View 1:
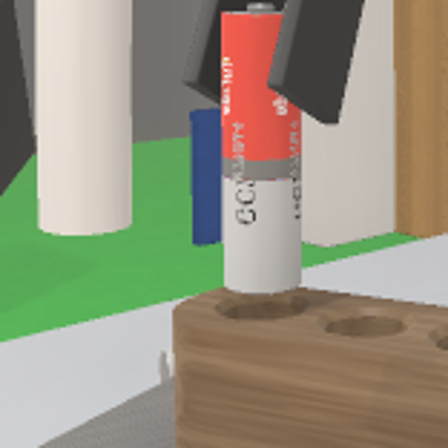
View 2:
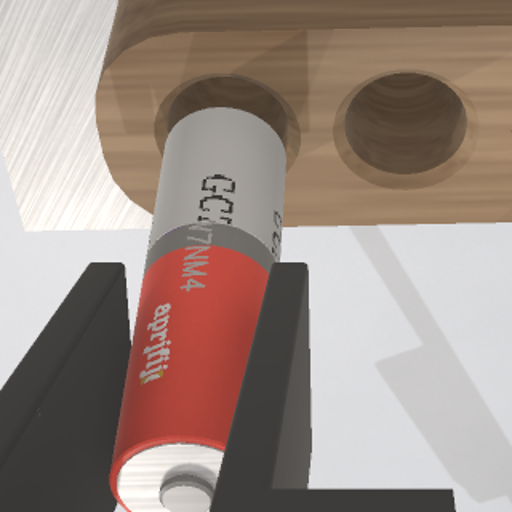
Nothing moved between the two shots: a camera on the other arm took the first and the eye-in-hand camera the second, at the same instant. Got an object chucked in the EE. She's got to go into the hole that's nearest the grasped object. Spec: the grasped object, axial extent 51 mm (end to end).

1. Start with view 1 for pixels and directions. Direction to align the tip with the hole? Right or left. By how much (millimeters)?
left, 0.1 mm
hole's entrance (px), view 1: [262, 306]
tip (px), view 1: [263, 284]
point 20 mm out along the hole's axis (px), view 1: [261, 199]
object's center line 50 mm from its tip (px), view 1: [260, 12]
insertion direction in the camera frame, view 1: [0.00, 1.00, 0.10]
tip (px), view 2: [225, 156]
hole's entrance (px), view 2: [227, 135]
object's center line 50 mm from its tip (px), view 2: [187, 489]
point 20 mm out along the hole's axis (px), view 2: [214, 245]
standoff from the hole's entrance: 4.1 mm
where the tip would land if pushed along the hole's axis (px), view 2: [228, 135]
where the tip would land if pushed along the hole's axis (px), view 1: [263, 306]
